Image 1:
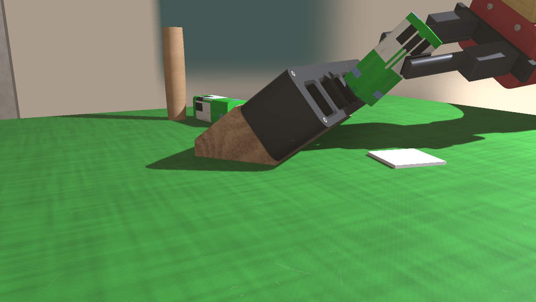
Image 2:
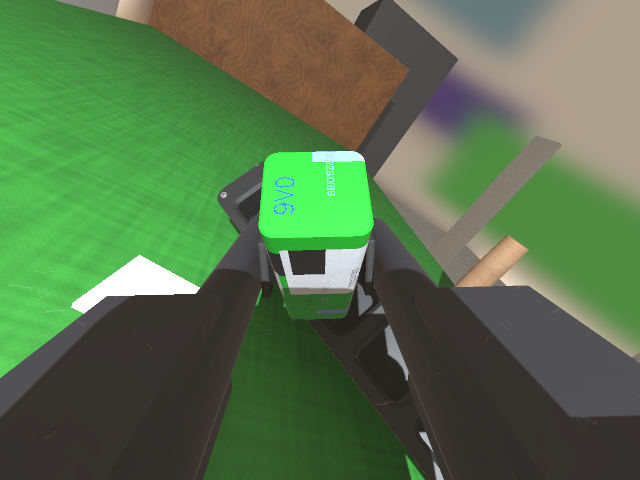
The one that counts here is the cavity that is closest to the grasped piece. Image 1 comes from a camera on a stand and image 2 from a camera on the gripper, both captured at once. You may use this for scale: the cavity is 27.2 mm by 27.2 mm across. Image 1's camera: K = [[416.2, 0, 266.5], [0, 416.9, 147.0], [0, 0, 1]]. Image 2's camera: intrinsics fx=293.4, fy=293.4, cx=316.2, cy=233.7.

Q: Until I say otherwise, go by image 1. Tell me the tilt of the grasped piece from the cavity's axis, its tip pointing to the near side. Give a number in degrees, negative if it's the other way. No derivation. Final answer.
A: 3
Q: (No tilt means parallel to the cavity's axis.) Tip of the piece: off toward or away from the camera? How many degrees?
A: Toward, 3°
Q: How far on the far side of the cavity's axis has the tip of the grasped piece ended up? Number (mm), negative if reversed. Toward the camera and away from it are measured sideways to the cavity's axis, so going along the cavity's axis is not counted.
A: -7.2
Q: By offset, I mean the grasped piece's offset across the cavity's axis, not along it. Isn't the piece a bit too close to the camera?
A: Yes
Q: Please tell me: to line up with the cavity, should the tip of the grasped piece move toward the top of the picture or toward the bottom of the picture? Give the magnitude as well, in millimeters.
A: 8.6 mm up
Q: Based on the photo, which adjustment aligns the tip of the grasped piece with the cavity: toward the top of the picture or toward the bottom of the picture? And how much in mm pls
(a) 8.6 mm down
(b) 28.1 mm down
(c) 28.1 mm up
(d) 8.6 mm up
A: d
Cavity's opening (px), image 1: (344, 89)
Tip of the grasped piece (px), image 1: (357, 92)
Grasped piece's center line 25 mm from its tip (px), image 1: (379, 71)
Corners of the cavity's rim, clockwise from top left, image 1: (331, 77), (339, 75), (356, 100), (349, 103)
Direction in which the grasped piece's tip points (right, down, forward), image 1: [-0.66, 0.64, 0.39]
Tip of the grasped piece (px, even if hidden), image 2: (317, 290)
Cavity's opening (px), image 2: (343, 294)
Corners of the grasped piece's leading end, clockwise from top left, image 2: (290, 265), (343, 264), (347, 317), (289, 319)
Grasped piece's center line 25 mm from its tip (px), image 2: (317, 268)
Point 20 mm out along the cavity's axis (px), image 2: (339, 281)
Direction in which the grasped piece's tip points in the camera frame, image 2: [0.01, 0.50, 0.86]
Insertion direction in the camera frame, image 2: [0.15, 0.46, 0.87]
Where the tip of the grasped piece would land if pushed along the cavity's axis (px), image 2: (320, 295)
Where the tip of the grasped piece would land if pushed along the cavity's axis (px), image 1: (348, 98)
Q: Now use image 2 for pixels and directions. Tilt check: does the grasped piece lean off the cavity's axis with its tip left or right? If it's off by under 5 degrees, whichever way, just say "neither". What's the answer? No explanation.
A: Left
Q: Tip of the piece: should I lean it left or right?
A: Right.
